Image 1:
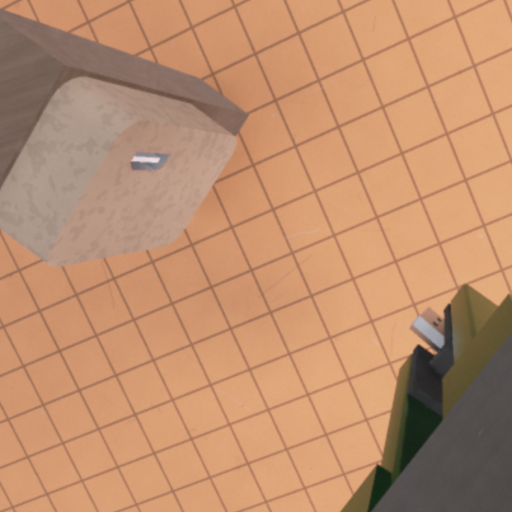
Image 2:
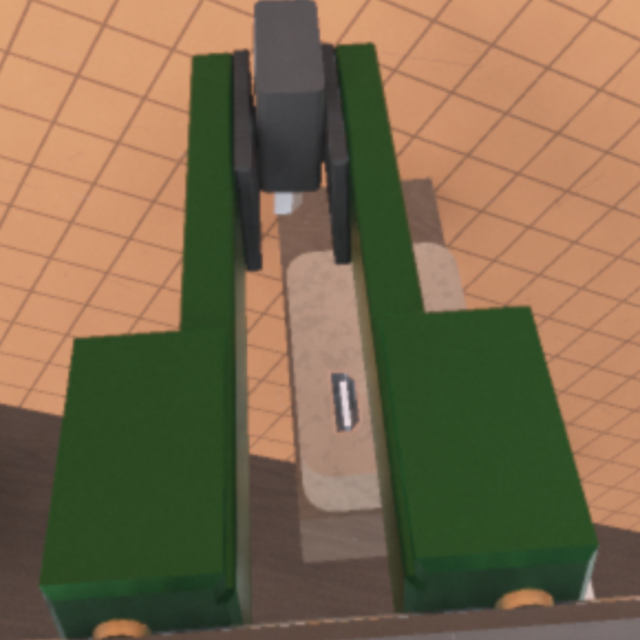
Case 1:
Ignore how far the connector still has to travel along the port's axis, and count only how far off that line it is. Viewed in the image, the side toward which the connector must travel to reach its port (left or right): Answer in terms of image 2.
Right
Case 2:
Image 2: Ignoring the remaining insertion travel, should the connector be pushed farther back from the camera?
Yes.
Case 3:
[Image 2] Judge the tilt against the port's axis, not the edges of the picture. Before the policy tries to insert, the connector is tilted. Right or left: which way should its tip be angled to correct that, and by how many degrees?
Right, 3 degrees
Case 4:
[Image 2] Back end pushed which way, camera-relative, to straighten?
Away from the camera.
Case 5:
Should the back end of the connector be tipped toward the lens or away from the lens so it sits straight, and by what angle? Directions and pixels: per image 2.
Away from the lens, 4°
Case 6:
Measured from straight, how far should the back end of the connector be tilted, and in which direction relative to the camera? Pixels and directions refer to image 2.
4°, away from the camera
